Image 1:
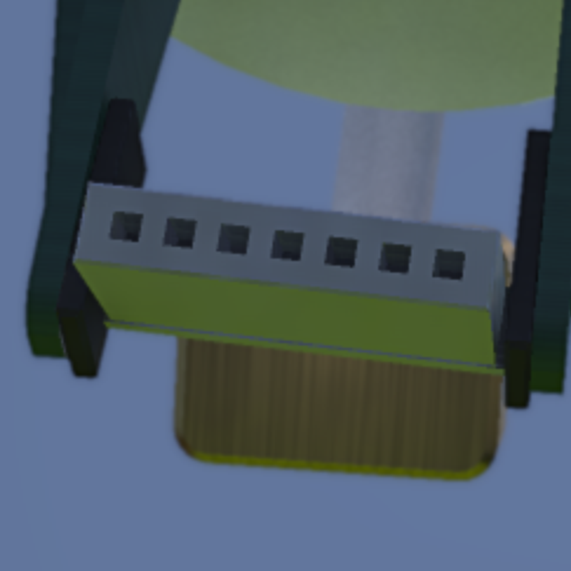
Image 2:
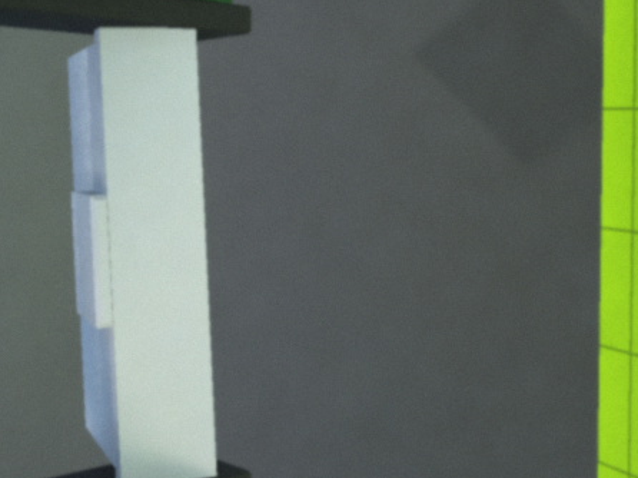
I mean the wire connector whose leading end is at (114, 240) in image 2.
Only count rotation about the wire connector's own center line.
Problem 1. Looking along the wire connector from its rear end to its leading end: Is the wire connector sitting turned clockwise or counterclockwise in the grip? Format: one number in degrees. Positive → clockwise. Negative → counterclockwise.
-3

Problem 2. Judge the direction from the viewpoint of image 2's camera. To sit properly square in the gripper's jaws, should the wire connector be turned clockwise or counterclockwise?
Clockwise

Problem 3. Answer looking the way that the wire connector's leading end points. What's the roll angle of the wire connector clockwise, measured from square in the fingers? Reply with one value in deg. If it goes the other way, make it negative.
-3

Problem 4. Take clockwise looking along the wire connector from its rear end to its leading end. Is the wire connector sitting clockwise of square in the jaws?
No
